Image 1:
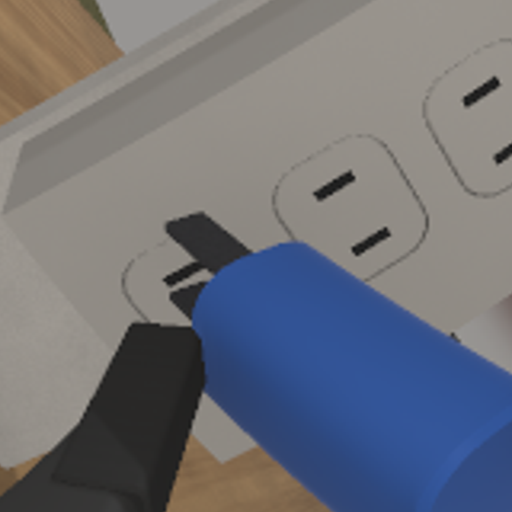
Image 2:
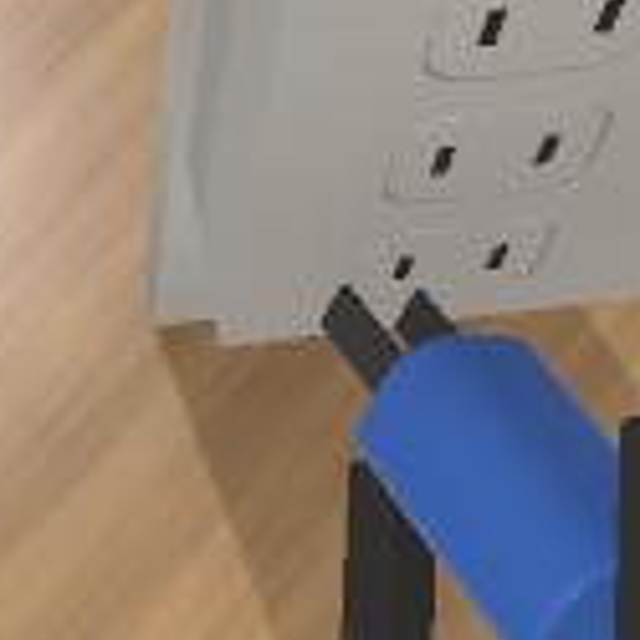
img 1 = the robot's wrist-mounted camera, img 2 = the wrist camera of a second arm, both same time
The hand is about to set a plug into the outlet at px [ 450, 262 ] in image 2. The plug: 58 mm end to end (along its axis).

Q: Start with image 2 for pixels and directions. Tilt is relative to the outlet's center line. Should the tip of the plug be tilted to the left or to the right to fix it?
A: The tip should be tilted to the right.
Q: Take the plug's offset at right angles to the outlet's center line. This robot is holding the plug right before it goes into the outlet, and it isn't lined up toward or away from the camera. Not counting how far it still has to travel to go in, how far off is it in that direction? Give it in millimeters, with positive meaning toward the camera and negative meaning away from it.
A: +6.5 mm
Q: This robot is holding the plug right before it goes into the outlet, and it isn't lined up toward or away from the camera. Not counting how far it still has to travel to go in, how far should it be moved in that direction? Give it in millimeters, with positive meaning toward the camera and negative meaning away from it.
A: -6.5 mm
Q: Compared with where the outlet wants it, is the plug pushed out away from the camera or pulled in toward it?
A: Pulled in
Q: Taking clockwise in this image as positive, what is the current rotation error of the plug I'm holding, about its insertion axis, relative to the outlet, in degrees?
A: +29°
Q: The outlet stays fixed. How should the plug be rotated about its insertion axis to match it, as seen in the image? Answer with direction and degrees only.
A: counterclockwise 29 degrees
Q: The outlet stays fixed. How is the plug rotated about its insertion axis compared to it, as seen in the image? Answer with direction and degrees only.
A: clockwise 29 degrees
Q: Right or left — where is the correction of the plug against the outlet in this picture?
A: Right
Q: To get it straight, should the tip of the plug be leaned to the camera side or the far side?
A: Lean it 16° to the camera side.
